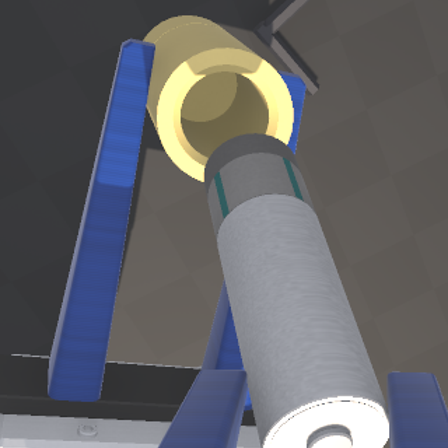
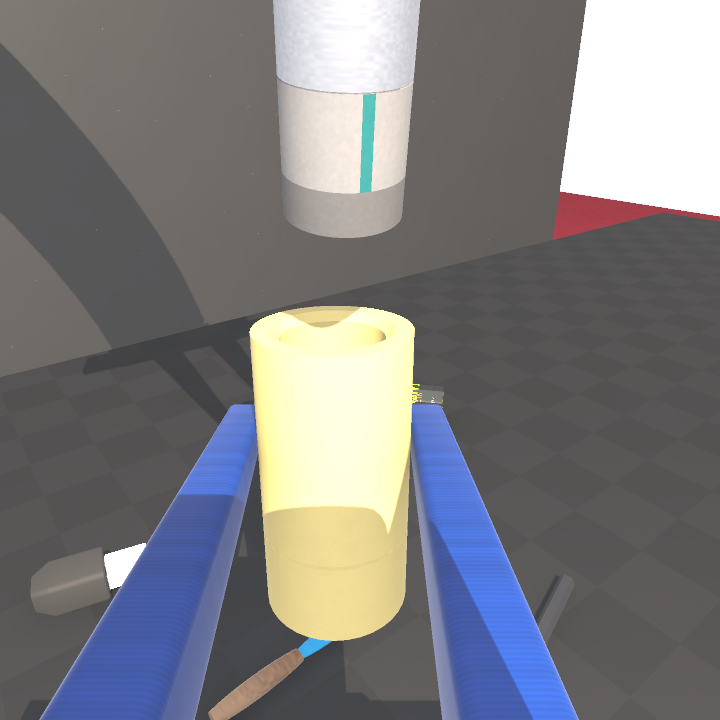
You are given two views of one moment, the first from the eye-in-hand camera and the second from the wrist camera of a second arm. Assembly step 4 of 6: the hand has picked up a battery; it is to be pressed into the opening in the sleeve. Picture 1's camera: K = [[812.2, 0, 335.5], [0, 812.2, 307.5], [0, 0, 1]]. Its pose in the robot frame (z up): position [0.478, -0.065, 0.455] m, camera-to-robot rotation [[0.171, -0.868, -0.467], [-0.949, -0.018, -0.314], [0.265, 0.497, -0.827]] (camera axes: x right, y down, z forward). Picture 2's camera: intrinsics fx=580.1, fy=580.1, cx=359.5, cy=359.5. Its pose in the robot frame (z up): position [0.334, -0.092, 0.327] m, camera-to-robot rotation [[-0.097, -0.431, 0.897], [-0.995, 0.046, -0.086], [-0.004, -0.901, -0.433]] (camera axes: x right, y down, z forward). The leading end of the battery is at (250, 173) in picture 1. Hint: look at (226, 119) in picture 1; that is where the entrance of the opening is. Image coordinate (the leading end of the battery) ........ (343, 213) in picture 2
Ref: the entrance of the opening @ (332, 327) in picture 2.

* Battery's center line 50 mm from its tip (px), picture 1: (305, 362)
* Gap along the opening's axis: 20 mm
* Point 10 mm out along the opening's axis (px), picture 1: (235, 130)
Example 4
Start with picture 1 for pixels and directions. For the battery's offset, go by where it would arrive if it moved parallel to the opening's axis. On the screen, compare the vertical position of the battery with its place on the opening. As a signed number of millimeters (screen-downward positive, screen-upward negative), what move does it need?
-6 mm
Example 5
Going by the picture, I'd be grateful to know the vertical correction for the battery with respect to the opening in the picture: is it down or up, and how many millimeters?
Up, 6 mm
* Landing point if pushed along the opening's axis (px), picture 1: (231, 146)
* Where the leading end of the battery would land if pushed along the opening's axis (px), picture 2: (344, 338)
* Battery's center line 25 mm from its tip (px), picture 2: (346, 30)
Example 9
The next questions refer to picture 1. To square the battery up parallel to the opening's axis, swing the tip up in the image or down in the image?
Down
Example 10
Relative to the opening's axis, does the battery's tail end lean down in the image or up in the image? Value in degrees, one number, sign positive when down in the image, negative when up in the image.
17
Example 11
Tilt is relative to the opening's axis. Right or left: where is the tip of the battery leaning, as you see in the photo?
right
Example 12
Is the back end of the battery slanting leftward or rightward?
It slants leftward.
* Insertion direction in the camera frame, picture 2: [0.00, 0.93, 0.36]
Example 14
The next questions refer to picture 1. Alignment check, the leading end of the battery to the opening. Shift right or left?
Left
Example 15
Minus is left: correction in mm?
-1 mm
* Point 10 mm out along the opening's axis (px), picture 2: (331, 271)
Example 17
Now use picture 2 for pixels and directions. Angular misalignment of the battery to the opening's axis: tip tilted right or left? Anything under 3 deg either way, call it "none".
none
